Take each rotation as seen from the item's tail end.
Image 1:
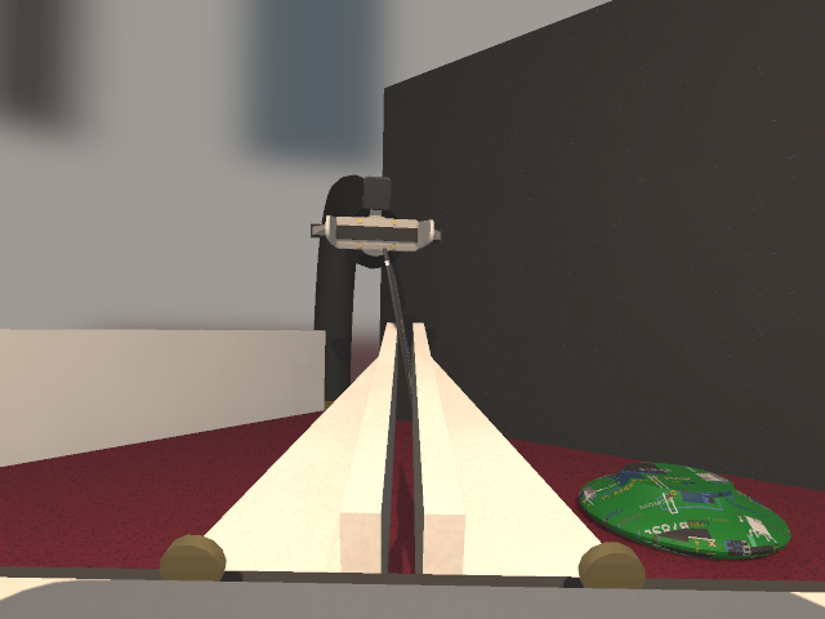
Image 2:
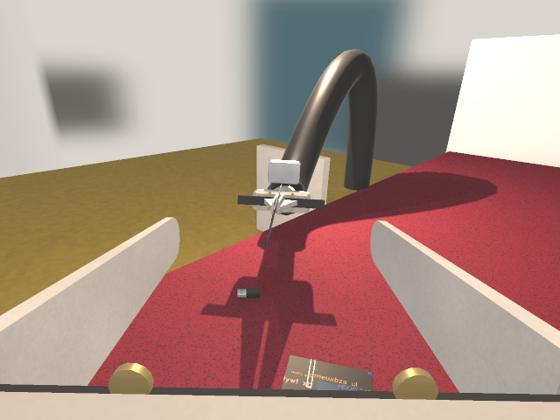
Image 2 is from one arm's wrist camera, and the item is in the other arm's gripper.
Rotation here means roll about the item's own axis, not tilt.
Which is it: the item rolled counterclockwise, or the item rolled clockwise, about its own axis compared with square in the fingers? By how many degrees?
counterclockwise, 11.0°
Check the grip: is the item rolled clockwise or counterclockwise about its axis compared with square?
counterclockwise
